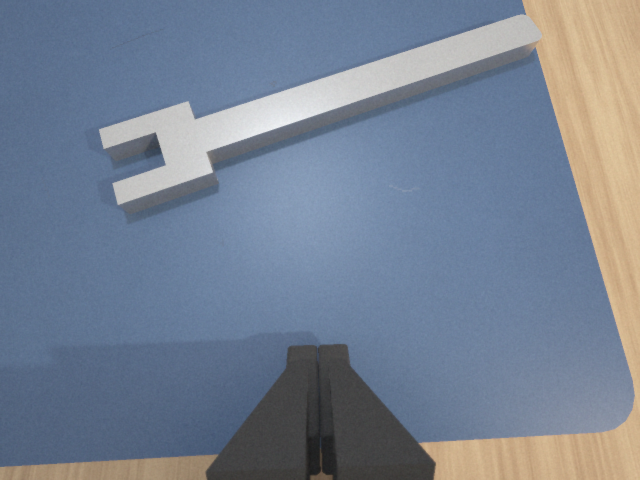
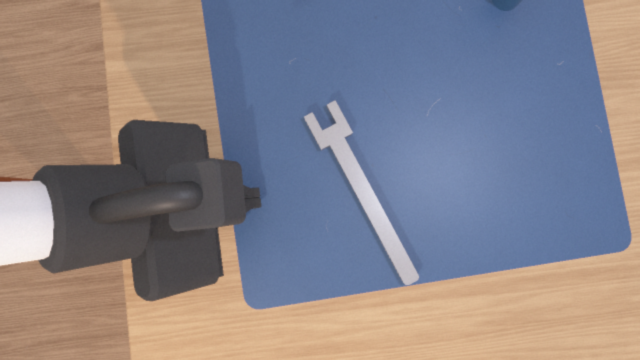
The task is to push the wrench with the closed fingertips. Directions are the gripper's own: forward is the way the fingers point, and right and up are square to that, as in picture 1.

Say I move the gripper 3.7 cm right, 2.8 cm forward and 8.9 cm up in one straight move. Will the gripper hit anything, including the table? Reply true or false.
false

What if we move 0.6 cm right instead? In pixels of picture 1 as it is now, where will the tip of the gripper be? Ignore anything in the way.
(339, 361)
